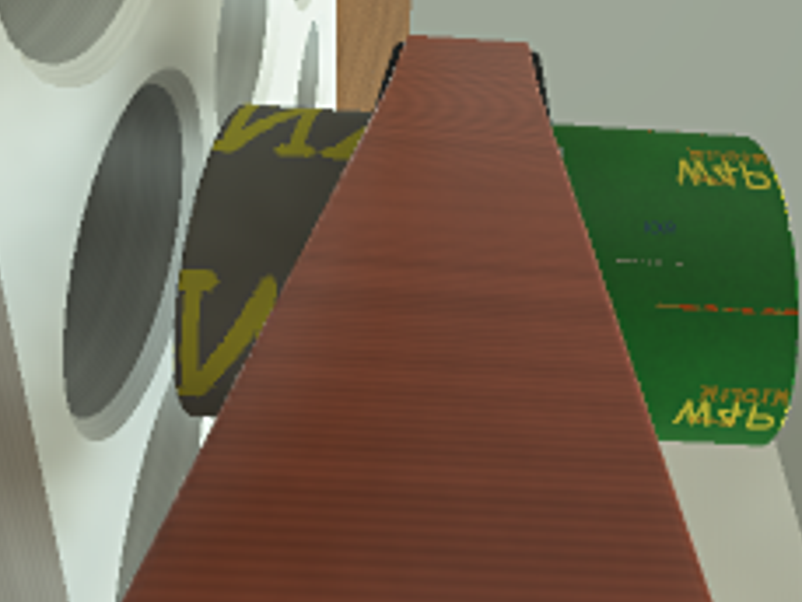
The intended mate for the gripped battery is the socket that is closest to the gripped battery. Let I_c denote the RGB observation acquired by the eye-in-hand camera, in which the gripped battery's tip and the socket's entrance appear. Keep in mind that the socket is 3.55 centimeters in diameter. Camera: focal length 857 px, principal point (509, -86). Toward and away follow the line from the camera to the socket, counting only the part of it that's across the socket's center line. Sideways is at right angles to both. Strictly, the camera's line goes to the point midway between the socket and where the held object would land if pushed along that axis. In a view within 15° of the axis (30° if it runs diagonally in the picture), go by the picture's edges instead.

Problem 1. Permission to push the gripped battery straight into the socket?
Yes. It's lined up and straight, so push it straight in.
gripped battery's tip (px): (222, 250)
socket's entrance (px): (146, 241)
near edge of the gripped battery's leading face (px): (180, 248)
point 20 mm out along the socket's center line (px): (321, 251)
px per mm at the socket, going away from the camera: 2.9
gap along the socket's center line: 8.9 mm
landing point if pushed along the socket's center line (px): (143, 245)
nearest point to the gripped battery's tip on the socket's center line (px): (224, 245)
